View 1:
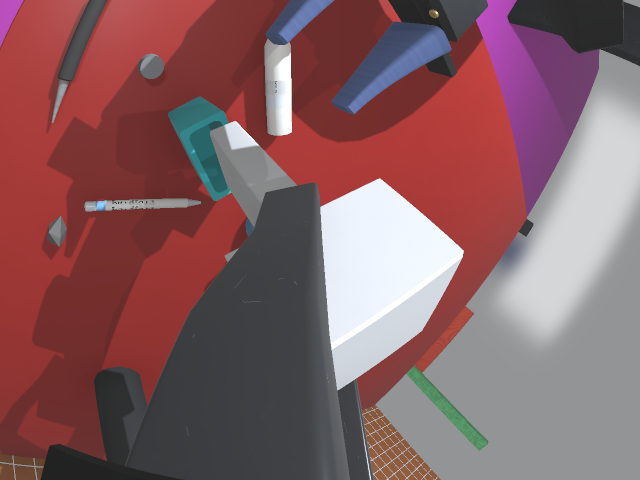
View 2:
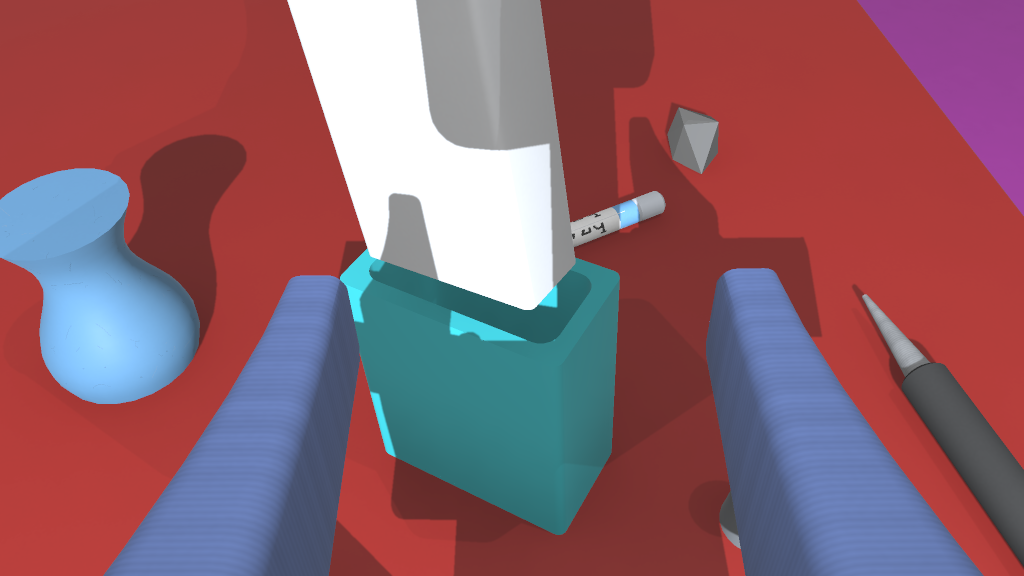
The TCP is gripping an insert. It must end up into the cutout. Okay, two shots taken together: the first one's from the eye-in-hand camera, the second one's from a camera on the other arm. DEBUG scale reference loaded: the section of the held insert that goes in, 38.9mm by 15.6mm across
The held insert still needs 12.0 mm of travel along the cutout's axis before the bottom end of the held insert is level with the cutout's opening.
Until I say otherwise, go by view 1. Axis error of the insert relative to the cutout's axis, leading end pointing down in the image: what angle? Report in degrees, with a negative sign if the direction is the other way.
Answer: -8
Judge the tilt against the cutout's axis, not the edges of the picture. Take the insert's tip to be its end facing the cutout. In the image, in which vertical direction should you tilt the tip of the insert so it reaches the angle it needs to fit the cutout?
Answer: Down
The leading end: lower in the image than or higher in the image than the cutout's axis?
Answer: higher
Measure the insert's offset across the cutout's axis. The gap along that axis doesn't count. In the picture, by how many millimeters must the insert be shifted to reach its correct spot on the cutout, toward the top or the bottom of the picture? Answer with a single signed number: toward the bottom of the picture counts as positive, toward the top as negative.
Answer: +4 mm
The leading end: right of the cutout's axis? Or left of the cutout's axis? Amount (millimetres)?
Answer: right, 5 mm
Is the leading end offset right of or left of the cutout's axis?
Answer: right
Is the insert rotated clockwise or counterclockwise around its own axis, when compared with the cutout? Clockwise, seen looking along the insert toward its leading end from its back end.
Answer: clockwise
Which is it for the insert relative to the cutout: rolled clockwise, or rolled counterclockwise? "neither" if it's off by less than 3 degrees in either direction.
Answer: clockwise
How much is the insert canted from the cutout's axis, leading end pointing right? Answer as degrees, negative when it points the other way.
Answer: 0
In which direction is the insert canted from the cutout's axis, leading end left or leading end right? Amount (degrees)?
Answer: 0 degrees
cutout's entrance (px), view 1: (217, 158)
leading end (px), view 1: (231, 155)
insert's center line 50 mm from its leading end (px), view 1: (269, 205)
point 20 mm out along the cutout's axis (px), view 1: (227, 170)
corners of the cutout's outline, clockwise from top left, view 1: (187, 135), (219, 118), (245, 178), (217, 194)
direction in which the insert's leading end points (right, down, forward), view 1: [-0.54, -0.63, 0.56]
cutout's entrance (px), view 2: (478, 277)
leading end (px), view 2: (468, 257)
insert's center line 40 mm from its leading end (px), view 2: (422, 60)
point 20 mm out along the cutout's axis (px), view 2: (469, 200)
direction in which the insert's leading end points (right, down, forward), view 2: [0.15, 0.76, 0.63]
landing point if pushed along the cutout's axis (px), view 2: (474, 301)
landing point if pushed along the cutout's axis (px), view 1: (225, 149)
